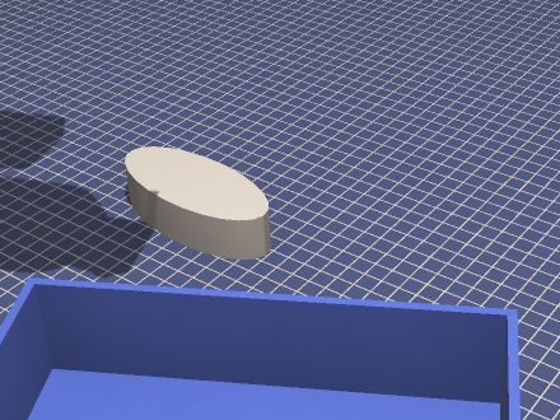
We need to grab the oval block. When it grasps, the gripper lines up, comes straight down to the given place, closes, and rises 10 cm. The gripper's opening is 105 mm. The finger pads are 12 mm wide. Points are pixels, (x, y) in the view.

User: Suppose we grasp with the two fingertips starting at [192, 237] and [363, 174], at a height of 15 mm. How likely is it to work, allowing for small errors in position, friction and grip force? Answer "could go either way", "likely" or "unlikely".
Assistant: unlikely
